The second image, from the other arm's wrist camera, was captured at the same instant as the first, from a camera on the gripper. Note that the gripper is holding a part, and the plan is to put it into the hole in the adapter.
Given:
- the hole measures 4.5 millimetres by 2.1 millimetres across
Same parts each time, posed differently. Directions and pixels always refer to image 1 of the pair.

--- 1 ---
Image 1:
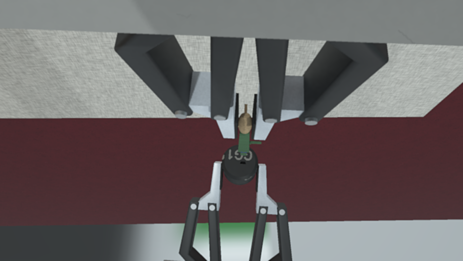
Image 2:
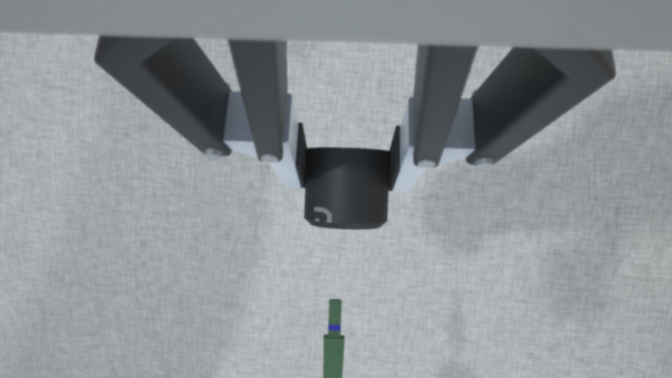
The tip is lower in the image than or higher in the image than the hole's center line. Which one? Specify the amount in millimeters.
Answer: 0.0 mm

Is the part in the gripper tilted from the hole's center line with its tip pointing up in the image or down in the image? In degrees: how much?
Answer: 0°

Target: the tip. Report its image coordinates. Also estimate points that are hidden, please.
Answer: (243, 154)

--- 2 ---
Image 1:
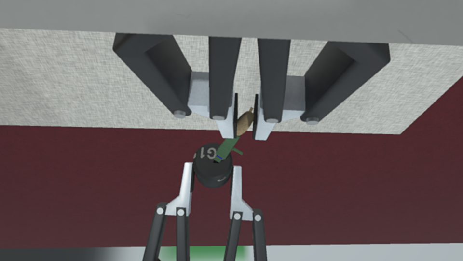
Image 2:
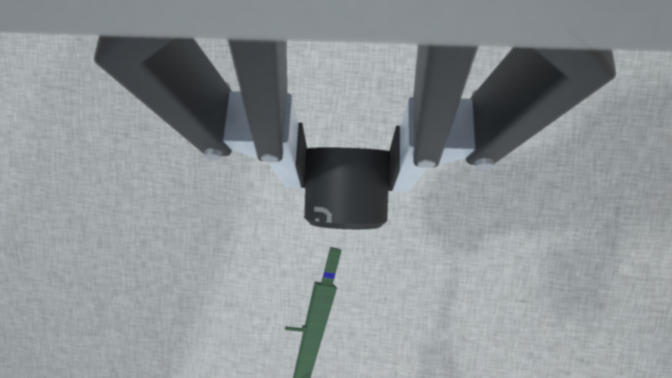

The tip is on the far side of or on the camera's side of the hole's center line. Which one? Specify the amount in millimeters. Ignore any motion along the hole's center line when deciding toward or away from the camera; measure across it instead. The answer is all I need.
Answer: Camera's side, 1.2 mm

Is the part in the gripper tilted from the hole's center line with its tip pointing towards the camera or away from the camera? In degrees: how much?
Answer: 0°

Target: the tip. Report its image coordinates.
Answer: (217, 160)
